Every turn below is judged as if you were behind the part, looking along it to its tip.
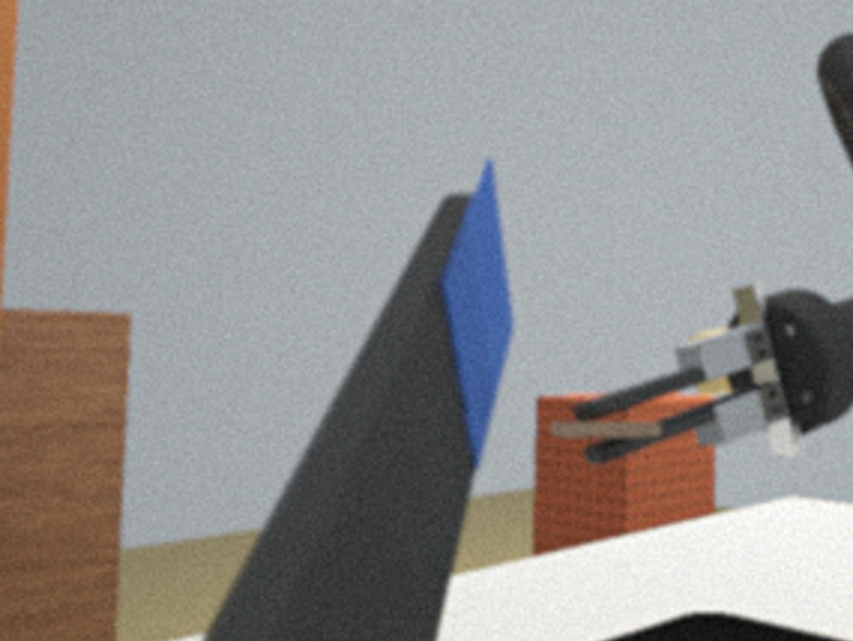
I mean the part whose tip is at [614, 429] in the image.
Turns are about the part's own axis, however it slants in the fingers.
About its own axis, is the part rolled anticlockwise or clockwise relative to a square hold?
Anticlockwise
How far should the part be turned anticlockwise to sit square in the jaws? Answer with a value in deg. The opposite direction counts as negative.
-16
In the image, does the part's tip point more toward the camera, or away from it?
Toward
